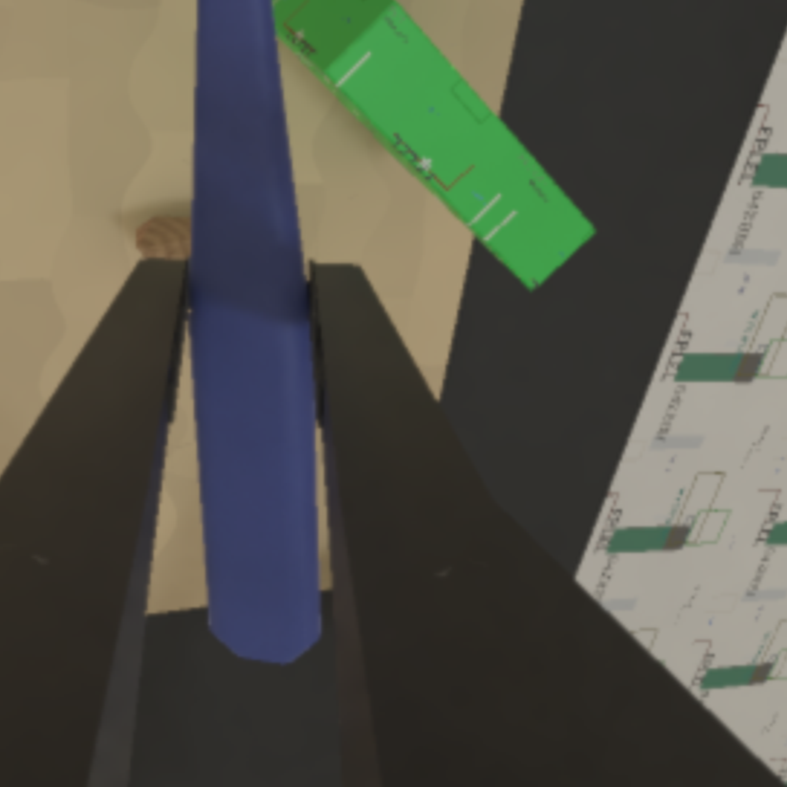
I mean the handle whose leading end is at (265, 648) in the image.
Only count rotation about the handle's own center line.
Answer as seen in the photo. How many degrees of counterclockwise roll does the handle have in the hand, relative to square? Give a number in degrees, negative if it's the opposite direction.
-14
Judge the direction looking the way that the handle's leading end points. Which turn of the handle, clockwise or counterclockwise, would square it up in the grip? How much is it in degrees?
Counterclockwise, 14°
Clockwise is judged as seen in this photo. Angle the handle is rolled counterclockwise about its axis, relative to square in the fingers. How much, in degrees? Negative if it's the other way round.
-14
